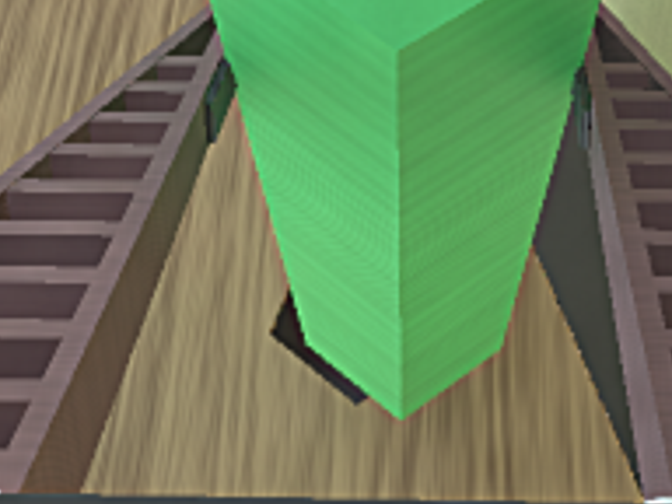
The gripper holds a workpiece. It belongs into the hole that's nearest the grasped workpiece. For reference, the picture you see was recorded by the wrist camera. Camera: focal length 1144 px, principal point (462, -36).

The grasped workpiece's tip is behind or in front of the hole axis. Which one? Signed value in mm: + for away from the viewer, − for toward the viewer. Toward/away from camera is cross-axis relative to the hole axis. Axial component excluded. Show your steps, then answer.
Leading end at (405, 314), hole at (362, 305)
Gap along the axis ≈ 12.8 mm
Pushed straight in, it lands at (407, 331)
Its miss has a component of 35.5 px toward the viewer
Scale that way ≈ 4.76 px/mm
Offset = 35.5 / 4.76 = 7.5 mm
Answer: -7.5
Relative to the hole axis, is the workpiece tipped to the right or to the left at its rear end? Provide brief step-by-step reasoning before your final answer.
Leading end at (405, 314)
50 mm back along its center line: (405, 230)
If it were straight, that would be at (394, 229)
The difference has a component of 10.8 px to the right
At about 6.16 px/mm, that's 10.8 / 6.16 = 1.8 mm
Its rear end leans asin(1.8 / 50) = 2° that way, so its leading end points to the left
Answer: Right
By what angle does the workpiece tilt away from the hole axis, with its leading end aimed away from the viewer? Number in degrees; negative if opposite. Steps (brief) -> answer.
If it were straight, the workpiece would be seen about 16° from end-on
It's seen about 15° from end-on
Its rear end leans 16 - 15 = 1° toward the viewer, so its leading end points away from the viewer
Answer: 1
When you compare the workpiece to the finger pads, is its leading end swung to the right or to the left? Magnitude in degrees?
Left, 2°
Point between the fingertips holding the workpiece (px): (411, 8)
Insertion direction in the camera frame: [-0.01, 0.54, 0.84]
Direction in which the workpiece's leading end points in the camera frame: [-0.04, 0.53, 0.84]
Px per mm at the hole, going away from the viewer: 4.7
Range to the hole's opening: 25.4 cm
